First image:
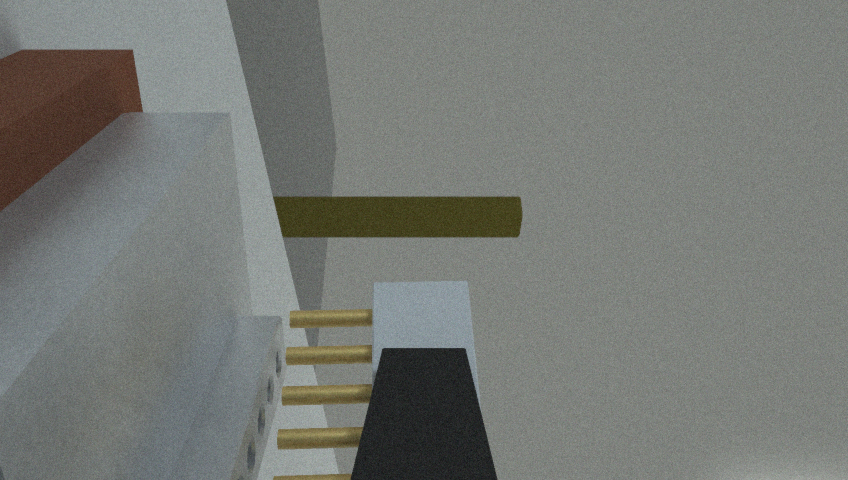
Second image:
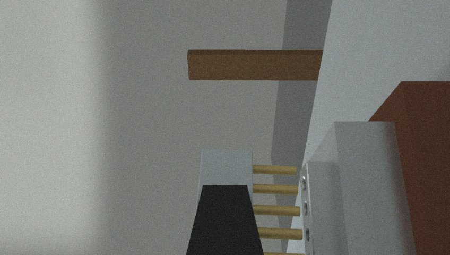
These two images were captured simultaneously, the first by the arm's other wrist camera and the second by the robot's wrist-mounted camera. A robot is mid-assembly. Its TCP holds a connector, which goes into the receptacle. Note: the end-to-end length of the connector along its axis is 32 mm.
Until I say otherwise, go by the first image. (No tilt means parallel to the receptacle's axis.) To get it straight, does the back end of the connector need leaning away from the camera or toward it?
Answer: Toward the camera

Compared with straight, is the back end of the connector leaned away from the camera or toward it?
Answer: Away from the camera

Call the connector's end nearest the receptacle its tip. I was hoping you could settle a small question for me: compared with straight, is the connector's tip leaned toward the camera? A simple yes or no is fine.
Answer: Yes

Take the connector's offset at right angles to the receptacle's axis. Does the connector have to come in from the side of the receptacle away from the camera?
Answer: Yes

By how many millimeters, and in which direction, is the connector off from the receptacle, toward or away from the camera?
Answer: 6.1 mm away from the camera

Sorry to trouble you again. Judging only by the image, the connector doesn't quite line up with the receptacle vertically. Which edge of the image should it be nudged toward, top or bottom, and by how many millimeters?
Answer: Bottom, 4.0 mm

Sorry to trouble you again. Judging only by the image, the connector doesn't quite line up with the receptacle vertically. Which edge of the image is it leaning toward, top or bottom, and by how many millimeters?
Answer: Top, 4.0 mm

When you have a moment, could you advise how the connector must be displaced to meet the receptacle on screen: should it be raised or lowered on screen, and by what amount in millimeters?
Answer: Lowered, 4.0 mm

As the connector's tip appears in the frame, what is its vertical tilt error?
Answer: Tip tilted down
